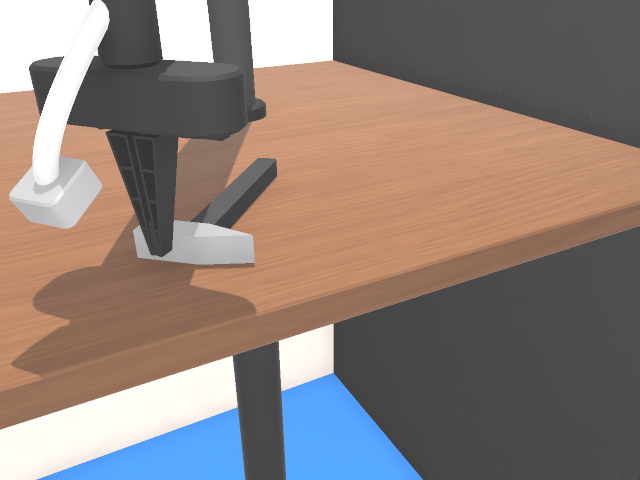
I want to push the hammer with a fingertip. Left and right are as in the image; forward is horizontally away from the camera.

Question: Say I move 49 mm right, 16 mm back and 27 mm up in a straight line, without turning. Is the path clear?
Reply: Yes.
